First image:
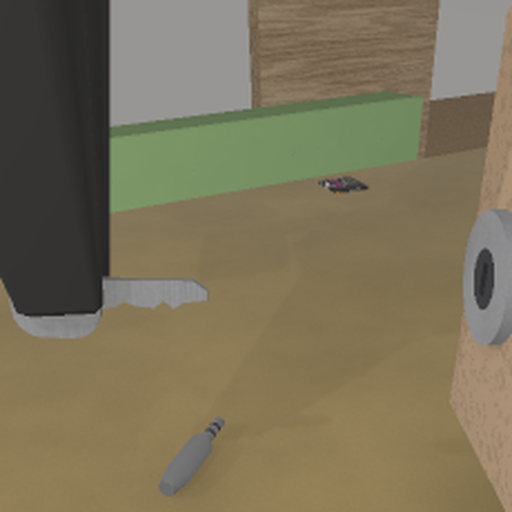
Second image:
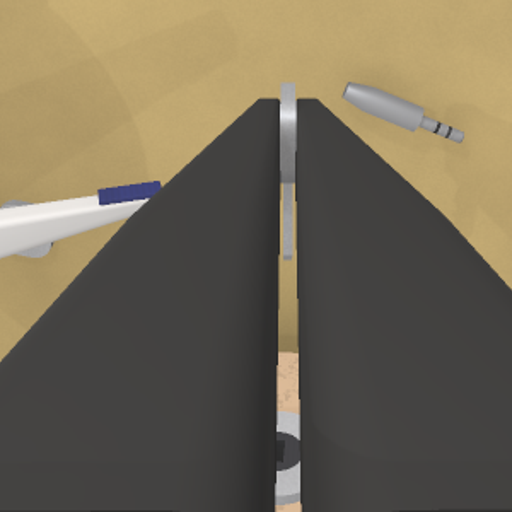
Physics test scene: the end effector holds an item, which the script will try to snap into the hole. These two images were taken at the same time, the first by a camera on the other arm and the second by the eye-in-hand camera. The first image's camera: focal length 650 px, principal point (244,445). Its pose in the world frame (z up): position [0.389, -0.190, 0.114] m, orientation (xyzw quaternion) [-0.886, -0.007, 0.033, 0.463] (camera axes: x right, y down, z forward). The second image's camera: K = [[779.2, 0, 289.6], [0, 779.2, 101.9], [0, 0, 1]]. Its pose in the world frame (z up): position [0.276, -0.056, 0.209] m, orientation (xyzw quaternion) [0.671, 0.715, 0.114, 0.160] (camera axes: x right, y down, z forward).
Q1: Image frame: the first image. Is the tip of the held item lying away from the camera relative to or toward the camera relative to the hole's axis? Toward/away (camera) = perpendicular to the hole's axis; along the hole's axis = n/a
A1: Away

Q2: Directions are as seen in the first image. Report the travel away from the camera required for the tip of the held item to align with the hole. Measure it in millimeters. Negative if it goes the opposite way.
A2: -2

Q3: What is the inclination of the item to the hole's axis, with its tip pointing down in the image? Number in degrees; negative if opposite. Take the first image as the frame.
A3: 3

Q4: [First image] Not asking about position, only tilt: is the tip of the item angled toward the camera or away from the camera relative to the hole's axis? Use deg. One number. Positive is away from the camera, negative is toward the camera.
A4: 1
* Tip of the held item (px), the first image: (207,294)
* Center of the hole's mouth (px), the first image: (483,279)
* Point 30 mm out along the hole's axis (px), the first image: (333,287)
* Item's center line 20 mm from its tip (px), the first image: (110,293)
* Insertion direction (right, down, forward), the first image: [1.00, -0.05, -0.03]
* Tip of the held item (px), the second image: (287,257)
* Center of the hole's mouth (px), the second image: (278,450)
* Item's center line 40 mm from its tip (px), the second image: (288,93)
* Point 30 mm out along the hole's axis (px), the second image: (278,353)
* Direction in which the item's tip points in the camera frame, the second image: [0.00, 0.90, 0.43]
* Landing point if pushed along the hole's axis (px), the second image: (287,448)
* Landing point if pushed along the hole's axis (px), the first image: (479,280)

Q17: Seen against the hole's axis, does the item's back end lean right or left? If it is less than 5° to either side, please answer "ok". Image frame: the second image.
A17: ok
